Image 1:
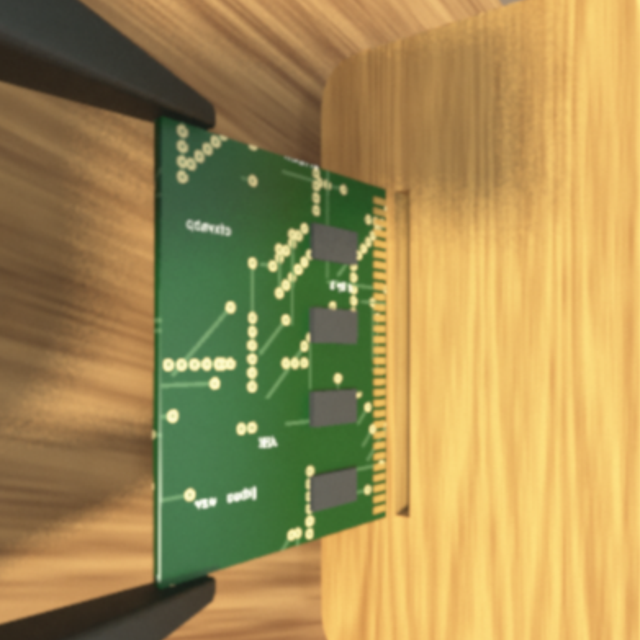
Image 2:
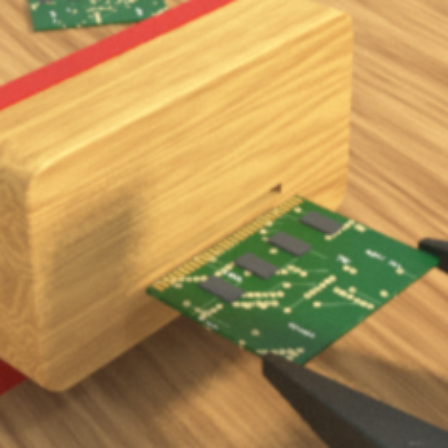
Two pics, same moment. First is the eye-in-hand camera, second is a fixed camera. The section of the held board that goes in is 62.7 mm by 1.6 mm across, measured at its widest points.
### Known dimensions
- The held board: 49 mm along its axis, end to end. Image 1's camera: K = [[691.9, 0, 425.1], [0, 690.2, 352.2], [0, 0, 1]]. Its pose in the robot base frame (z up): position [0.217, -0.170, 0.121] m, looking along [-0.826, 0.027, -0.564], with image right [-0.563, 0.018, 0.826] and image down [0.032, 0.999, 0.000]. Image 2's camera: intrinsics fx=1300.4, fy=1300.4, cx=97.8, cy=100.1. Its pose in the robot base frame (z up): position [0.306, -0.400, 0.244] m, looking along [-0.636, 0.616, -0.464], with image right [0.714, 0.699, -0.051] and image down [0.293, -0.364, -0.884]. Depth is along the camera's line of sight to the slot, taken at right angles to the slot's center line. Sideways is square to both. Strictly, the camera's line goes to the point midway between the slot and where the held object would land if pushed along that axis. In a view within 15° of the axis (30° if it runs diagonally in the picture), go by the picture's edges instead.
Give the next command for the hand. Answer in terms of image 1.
It's lined up and straight, so slide it straight in.

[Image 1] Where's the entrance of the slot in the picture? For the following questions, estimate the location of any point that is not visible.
[402, 353]

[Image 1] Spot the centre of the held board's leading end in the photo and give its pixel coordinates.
[383, 353]

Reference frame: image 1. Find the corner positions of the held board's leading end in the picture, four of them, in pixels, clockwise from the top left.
[380, 196], [387, 195], [386, 511], [380, 510]

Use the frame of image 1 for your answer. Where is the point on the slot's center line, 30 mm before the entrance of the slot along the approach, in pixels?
[293, 353]

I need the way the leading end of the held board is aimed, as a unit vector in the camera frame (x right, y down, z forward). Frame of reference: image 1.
[0.56, 0.00, 0.83]

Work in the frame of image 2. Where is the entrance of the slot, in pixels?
[207, 233]

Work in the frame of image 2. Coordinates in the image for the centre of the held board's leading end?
[224, 241]

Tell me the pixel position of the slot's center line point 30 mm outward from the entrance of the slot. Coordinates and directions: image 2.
[291, 275]

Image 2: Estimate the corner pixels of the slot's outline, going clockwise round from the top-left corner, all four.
[125, 277], [281, 182], [281, 193], [126, 289]

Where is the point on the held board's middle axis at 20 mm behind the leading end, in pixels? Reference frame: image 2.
[280, 269]

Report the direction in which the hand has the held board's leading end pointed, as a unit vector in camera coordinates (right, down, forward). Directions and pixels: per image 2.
[-0.69, -0.30, 0.66]

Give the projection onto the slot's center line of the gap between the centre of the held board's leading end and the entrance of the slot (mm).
6.2

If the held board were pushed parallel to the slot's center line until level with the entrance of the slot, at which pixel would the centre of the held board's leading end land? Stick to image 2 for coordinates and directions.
[207, 233]

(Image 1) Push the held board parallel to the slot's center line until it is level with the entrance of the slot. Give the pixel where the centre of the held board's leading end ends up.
[402, 353]

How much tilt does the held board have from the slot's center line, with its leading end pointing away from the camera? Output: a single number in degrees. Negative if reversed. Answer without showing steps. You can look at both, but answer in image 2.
0
